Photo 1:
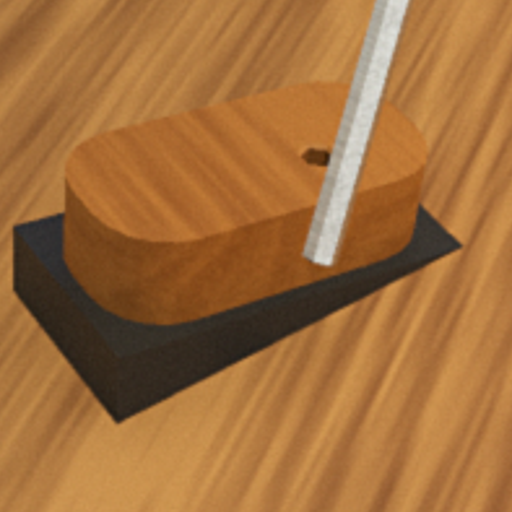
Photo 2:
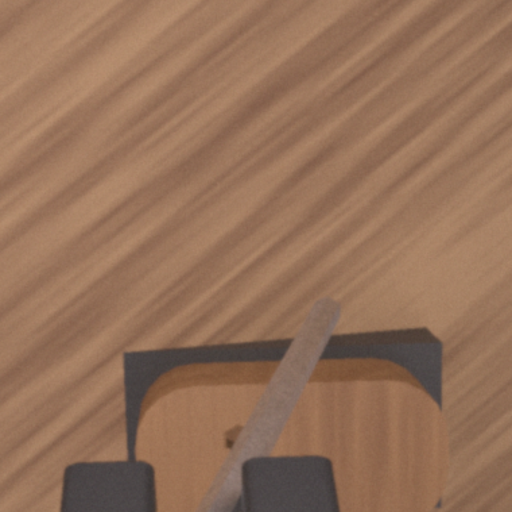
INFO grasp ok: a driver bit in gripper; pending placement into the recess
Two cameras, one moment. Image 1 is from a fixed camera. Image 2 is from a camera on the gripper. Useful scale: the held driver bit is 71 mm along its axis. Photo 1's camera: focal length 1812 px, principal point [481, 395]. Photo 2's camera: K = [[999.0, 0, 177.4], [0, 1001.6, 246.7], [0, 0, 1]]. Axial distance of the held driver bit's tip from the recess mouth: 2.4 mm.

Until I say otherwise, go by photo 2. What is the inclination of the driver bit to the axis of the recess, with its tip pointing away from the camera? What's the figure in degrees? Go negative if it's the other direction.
-8
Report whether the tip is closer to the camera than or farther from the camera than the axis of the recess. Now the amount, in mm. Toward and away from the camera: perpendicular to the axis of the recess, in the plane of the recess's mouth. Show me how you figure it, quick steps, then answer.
Photo 2: tip at [328, 308], recess at [239, 441]
Photo 1: tip at [319, 261], recess at [318, 155]
Let g be the gap along the axis, d the offset away from photo 2's camera, and s the offset to the right in photo 2
s ≈ 20.9 mm
In photo 2 it looks -18.5 mm out along the axis: 0.34 g + 0.93 d - 0.17 s = -18.5
In photo 1 it looks -13.4 mm out along the axis: 0.82 g + 0.33 d - 0.47 s = -13.4
Solving: g = 2.5 mm, d = -17.0 mm
Answer: closer, 17.0 mm
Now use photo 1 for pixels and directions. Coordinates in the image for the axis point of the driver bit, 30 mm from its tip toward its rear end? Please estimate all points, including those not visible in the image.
[384, 35]
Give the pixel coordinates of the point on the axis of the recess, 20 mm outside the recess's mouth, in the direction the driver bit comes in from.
[334, 32]
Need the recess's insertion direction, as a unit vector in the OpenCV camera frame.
[-0.17, 0.73, 0.66]
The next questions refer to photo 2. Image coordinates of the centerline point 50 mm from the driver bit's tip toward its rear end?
[228, 492]
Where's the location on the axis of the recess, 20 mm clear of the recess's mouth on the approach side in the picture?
[246, 487]
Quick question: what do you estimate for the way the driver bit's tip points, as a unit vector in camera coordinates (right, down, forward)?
[0.36, -0.38, 0.85]
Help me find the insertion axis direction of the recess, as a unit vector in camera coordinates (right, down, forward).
[0.01, -0.15, 0.99]
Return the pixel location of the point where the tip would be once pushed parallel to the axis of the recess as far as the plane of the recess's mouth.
[326, 305]
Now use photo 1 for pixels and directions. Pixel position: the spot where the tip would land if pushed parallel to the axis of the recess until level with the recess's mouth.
[317, 275]
